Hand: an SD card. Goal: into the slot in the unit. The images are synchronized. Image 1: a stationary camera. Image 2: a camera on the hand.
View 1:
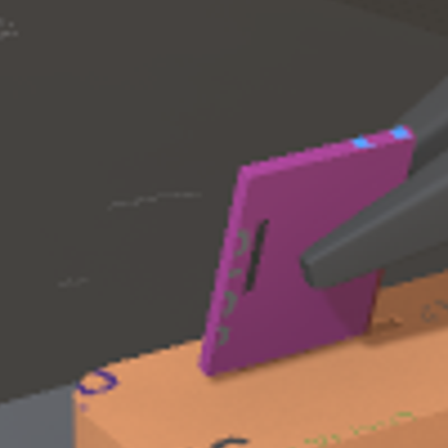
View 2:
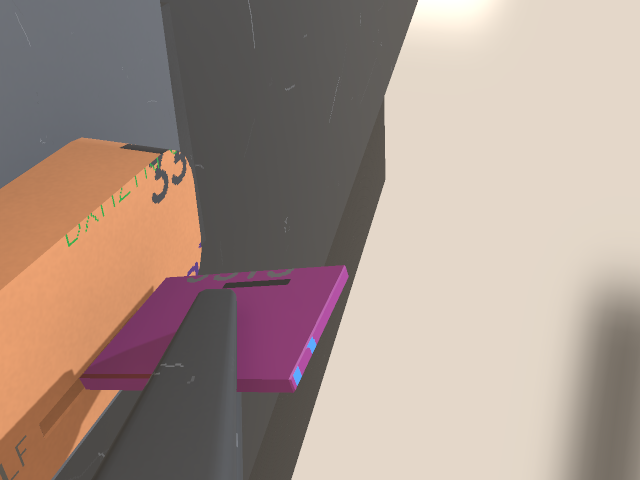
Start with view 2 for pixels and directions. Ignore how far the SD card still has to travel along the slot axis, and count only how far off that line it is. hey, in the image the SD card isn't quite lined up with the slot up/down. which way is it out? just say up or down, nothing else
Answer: up
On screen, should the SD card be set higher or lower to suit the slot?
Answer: lower
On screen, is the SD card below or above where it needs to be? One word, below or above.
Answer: above
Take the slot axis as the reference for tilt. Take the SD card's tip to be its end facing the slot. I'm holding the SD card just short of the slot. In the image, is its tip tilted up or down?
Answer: Down
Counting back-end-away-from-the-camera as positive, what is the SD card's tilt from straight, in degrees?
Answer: -13 degrees
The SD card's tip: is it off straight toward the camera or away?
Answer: Away, by 13°.
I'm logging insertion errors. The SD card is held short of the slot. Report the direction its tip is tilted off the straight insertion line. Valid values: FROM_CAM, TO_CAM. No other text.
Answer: FROM_CAM
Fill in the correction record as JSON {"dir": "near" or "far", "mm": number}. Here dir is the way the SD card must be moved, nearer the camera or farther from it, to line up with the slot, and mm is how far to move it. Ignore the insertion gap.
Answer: {"dir": "near", "mm": 3}
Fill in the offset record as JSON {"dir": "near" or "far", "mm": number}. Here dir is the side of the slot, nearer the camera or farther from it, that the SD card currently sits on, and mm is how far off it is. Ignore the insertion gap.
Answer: {"dir": "far", "mm": 3}
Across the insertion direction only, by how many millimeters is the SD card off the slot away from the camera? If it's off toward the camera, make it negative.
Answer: +3 mm
